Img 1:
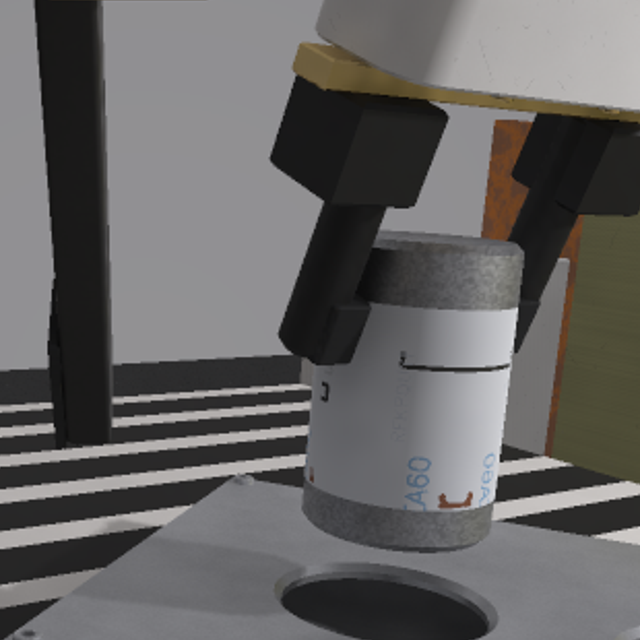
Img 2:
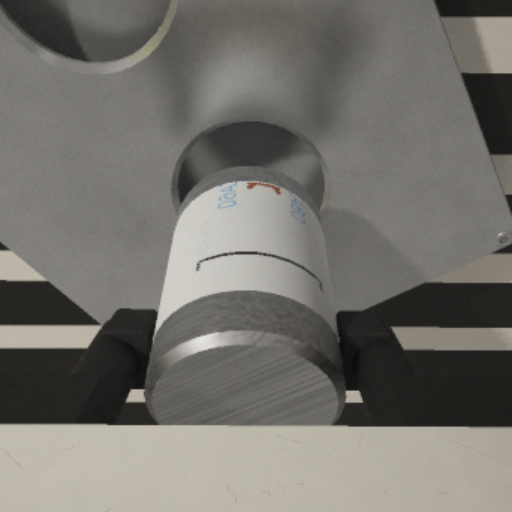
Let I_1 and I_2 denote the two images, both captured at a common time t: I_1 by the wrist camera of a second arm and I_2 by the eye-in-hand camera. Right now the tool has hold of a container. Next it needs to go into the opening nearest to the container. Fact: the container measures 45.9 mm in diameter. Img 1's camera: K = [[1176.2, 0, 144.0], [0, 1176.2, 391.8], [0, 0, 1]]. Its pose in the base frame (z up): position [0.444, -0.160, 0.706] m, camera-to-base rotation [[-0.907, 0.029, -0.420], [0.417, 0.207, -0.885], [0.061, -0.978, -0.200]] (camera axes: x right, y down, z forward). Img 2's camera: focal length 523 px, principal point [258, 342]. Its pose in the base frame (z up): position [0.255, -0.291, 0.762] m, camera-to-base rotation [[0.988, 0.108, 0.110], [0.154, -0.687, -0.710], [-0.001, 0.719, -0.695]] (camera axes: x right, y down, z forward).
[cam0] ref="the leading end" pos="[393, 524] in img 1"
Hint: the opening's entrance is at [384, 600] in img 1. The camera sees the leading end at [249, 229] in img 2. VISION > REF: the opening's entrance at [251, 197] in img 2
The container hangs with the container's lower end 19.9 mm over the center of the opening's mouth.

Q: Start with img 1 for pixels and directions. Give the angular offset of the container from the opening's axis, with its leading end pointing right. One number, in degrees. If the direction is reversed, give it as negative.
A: 0
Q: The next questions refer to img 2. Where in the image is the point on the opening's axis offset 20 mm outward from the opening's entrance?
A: [250, 230]
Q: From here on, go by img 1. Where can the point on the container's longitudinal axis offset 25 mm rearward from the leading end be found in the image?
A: [404, 426]
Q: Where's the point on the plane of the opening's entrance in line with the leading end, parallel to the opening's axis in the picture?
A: [385, 600]
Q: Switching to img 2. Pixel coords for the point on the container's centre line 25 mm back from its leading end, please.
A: [248, 279]
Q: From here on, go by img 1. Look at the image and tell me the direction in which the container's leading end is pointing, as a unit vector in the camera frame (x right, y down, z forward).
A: [-0.06, 0.98, 0.20]
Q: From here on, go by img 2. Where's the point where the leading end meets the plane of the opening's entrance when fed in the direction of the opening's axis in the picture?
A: [250, 197]
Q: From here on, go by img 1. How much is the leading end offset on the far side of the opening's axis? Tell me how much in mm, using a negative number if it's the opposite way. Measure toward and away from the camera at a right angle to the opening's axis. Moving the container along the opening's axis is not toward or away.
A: 0
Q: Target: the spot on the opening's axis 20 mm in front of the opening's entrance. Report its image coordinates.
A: [392, 524]
